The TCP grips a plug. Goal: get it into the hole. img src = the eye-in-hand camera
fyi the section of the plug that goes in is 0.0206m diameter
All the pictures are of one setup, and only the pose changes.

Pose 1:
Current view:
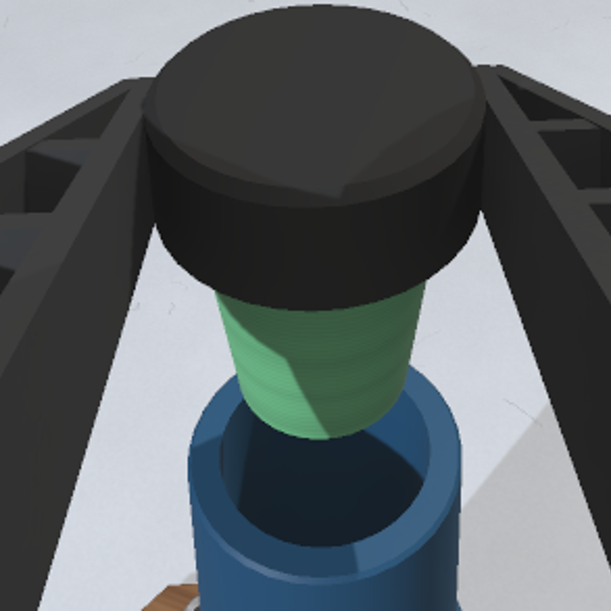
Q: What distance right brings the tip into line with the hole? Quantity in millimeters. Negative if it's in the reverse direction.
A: 0.0
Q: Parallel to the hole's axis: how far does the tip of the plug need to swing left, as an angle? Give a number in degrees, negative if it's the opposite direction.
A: 0
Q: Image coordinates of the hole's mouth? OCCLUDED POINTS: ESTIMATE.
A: (325, 446)

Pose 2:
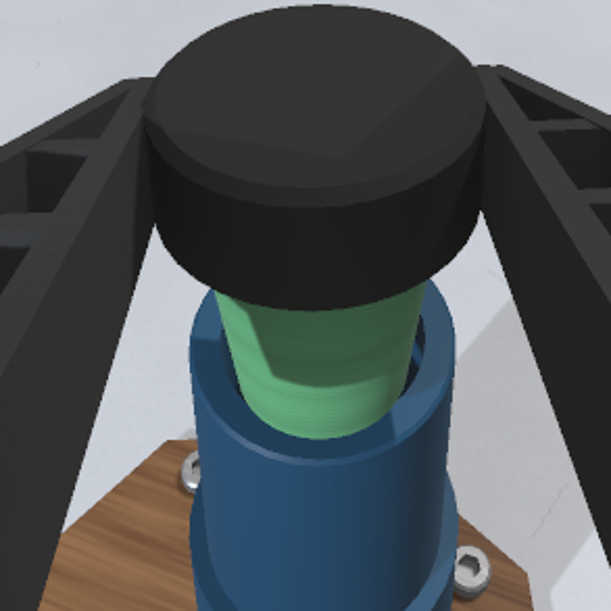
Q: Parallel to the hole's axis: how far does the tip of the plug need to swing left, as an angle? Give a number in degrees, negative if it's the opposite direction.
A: 1
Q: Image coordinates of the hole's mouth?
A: (323, 334)

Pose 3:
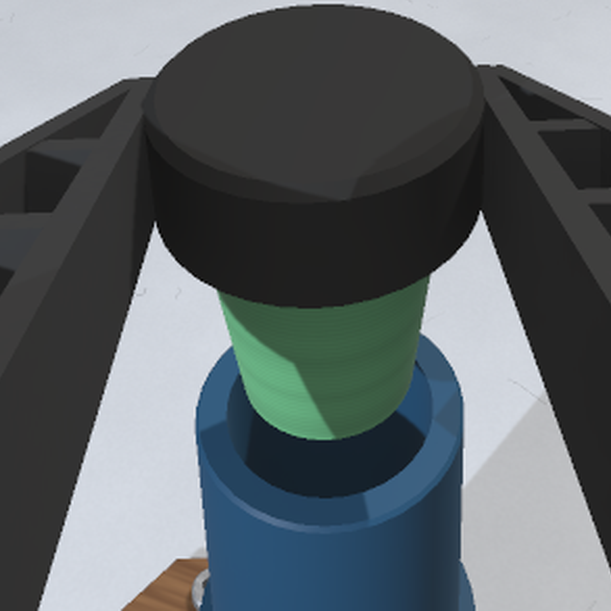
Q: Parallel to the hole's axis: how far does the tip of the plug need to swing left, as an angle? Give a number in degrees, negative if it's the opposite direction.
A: 1
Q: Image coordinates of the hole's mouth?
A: (330, 403)
